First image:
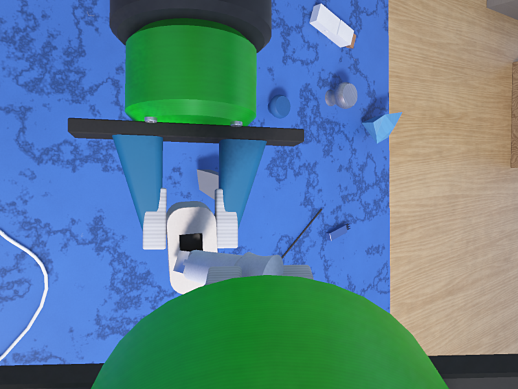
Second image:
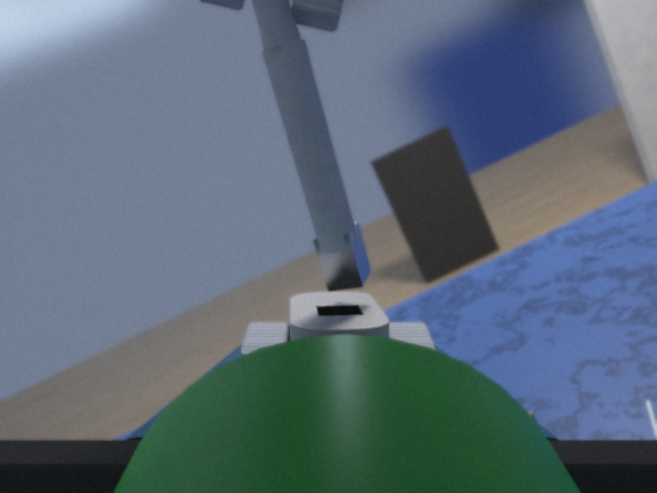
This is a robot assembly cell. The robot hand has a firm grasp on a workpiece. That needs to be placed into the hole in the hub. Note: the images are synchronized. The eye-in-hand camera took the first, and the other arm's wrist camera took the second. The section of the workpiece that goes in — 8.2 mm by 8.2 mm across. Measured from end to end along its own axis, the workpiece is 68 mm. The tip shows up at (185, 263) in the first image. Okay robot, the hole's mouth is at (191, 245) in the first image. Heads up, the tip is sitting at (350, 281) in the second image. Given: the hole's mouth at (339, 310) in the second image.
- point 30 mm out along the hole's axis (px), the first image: (198, 266)
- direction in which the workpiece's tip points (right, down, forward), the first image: [-0.48, 0.07, 0.88]
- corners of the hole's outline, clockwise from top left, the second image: (317, 306), (357, 305), (362, 314), (319, 315)
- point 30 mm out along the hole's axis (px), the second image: (337, 170)
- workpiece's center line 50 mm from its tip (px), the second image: (286, 56)
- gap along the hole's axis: 5.1 mm
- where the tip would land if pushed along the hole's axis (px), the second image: (350, 304)
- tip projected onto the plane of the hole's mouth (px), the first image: (184, 259)
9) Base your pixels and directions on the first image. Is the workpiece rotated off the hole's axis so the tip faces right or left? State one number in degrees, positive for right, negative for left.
-18
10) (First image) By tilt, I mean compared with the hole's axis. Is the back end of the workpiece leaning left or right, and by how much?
Right, 18°
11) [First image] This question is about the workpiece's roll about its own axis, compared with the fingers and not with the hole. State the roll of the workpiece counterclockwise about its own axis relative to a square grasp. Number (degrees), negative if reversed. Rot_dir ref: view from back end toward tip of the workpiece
-19
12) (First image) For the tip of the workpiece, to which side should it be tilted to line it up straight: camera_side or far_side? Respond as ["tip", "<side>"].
["tip", "camera_side"]
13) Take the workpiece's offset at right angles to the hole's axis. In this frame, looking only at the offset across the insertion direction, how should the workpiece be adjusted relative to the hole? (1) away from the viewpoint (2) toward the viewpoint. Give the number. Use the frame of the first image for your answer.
2
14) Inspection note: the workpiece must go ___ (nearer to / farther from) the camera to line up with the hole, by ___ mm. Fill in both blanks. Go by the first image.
Nearer to, 5.0 mm
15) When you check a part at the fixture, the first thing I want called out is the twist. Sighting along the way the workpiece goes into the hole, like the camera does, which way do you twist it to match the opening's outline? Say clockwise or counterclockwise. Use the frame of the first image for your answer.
counterclockwise
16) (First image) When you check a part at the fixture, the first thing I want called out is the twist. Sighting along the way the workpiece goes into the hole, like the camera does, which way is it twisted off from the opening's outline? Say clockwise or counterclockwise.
clockwise
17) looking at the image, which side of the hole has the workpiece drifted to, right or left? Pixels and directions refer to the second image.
right
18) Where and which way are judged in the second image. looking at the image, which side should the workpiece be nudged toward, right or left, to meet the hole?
left
